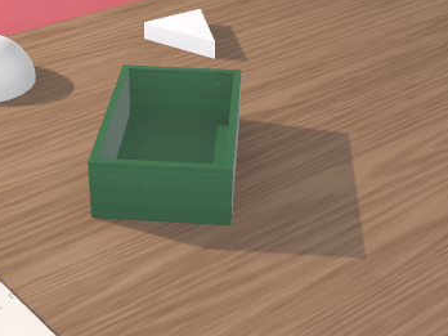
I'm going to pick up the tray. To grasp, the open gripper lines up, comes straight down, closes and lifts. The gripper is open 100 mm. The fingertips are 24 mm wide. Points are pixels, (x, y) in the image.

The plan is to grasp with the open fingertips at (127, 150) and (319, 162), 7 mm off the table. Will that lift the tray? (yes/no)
no
